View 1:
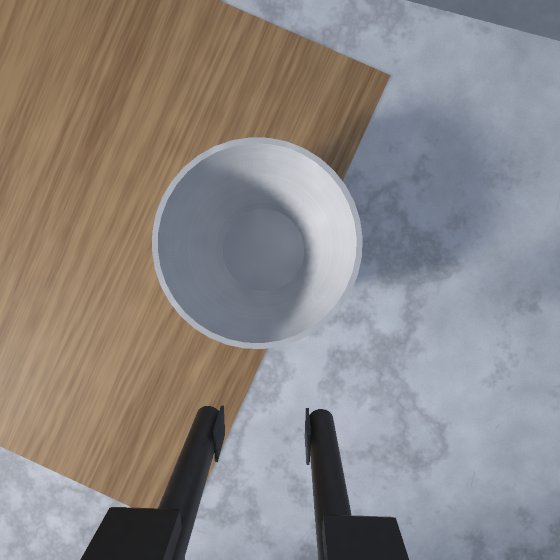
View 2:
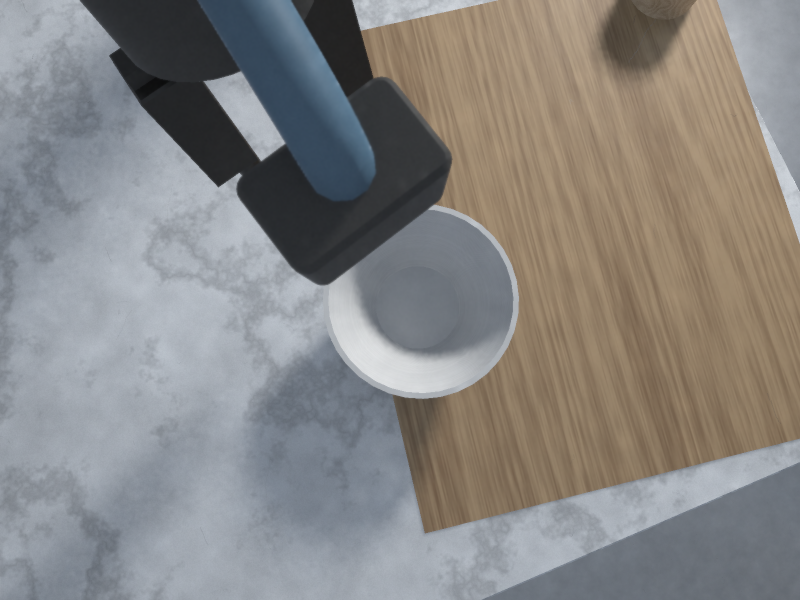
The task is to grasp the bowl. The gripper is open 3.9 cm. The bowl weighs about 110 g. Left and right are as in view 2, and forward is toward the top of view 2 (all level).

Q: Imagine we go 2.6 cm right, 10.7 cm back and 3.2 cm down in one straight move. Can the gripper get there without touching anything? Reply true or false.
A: true
